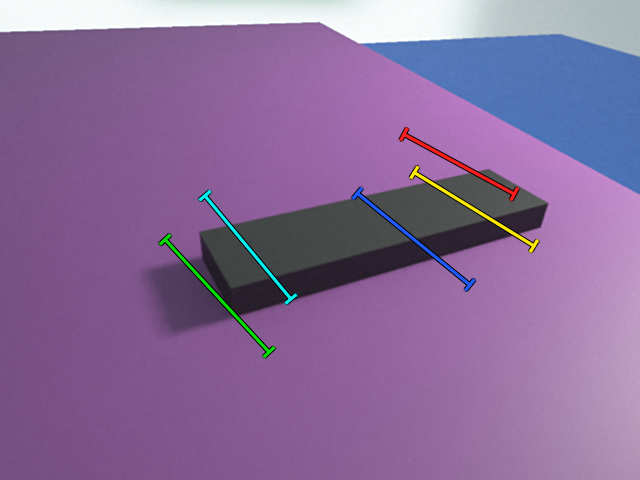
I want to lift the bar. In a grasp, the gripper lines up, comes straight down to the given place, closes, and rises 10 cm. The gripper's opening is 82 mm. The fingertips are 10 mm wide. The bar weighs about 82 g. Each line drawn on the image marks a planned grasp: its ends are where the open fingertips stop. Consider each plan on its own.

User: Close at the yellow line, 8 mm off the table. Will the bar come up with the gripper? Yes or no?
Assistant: Yes

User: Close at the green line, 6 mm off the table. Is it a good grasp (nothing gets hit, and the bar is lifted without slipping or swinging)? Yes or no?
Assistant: No

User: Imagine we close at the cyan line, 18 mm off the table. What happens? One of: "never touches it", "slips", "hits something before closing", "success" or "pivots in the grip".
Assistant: never touches it

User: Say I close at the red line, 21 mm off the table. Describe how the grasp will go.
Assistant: The fingers miss it, and close on air.
